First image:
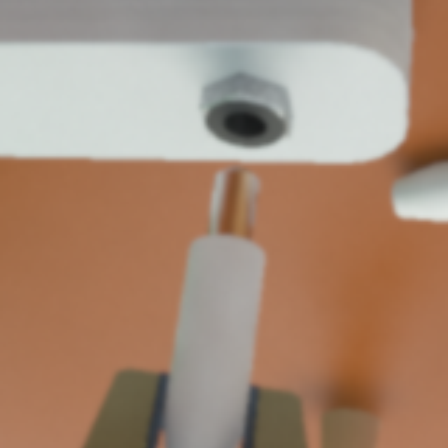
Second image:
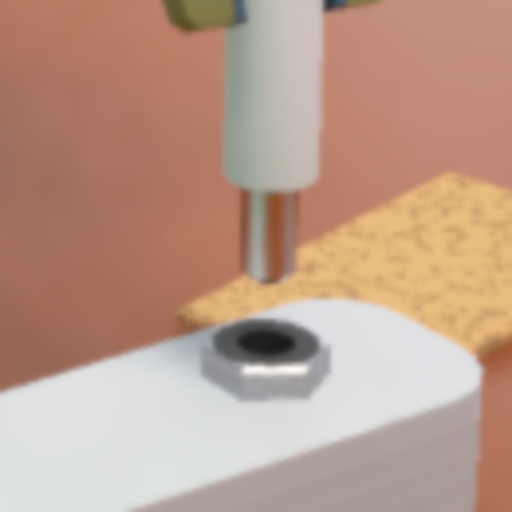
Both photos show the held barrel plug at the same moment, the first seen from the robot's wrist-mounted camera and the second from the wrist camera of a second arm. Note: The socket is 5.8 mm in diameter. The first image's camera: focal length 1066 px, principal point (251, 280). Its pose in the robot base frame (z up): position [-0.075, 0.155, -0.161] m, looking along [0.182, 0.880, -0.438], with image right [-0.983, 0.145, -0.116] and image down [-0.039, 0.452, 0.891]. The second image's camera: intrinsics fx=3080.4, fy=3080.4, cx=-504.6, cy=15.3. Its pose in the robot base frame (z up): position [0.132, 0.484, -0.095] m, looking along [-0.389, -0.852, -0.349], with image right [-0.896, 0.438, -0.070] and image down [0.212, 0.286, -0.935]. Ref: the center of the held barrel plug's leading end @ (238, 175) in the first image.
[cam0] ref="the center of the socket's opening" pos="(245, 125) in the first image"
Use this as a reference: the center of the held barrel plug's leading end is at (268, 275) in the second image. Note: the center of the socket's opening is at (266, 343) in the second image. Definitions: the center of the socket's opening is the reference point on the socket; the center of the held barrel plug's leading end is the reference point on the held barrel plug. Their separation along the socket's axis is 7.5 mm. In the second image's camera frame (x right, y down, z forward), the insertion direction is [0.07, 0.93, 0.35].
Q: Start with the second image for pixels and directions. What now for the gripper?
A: It's lined up and straight, so push it straight in.
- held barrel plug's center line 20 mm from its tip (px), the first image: (217, 321)
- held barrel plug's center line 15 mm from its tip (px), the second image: (271, 135)
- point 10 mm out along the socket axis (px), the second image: (267, 251)
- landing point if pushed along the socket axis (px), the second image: (266, 343)
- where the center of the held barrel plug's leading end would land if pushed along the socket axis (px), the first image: (245, 125)

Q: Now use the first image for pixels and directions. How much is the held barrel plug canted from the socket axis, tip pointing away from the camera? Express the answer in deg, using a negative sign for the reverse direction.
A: 0

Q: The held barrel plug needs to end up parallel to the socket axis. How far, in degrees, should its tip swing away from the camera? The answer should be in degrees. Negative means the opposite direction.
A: 0
